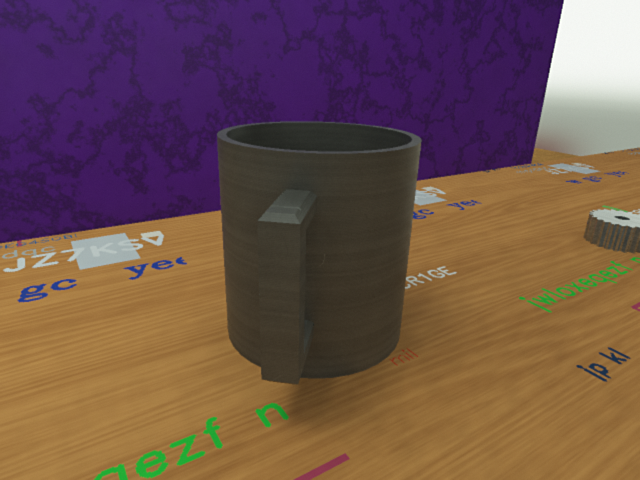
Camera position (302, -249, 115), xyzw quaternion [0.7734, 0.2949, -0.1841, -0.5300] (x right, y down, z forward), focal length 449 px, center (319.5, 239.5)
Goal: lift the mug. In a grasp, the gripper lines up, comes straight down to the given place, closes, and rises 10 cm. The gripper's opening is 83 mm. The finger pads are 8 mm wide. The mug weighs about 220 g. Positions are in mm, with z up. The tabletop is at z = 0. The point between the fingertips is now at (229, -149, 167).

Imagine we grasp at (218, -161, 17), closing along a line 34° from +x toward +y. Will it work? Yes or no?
Yes
